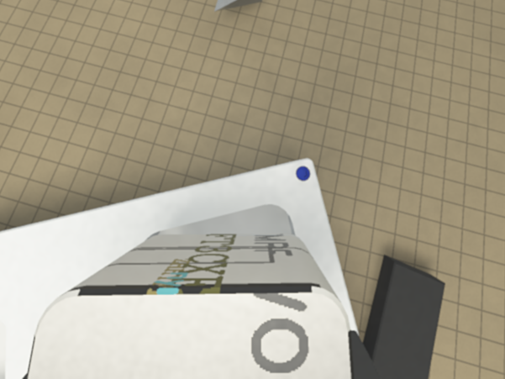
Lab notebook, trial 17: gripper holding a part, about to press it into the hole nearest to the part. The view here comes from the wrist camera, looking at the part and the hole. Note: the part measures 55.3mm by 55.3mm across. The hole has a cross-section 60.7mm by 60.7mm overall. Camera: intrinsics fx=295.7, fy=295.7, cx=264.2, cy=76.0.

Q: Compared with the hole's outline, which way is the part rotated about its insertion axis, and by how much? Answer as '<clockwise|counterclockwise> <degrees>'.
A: clockwise 12.7

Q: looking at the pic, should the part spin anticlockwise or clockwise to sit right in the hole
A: anticlockwise
